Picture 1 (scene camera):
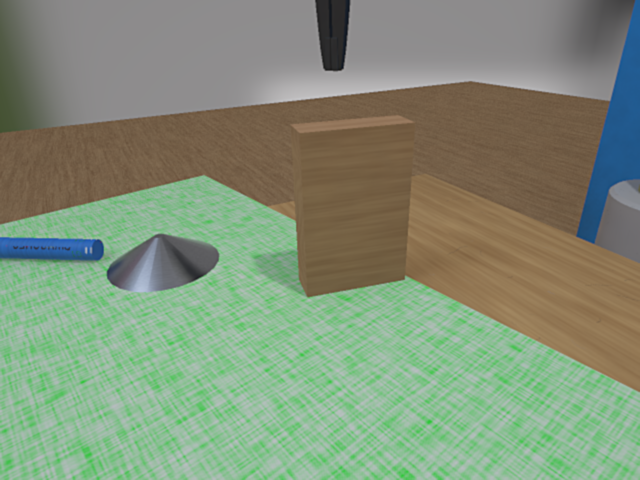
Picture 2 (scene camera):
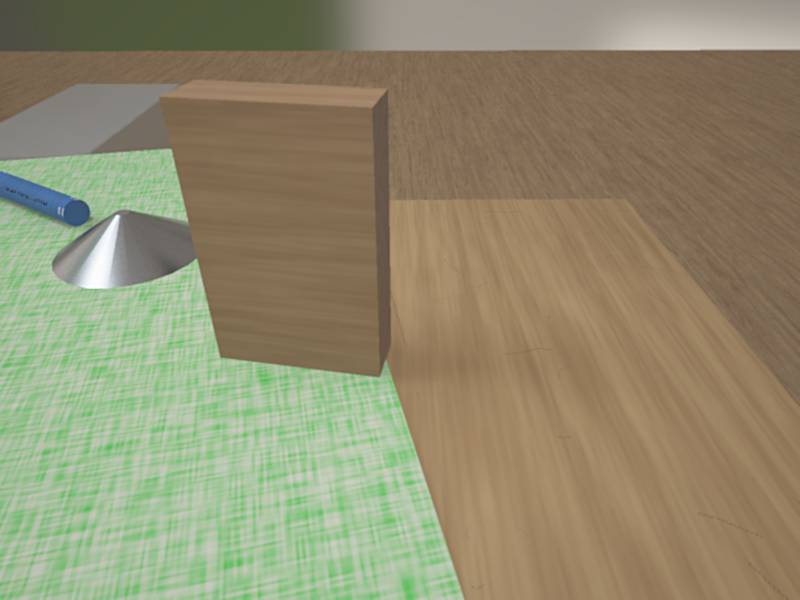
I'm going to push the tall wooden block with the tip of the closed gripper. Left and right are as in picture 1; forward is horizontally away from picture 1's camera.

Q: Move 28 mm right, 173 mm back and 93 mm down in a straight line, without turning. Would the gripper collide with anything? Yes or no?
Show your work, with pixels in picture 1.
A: Path of the gripper's tip: [333, 70] to [402, 308]
Height above the table: 122 mm to 29 mm
After 87 mm, a finger hits the tall wooden block at [369, 117].
Answer: Yes
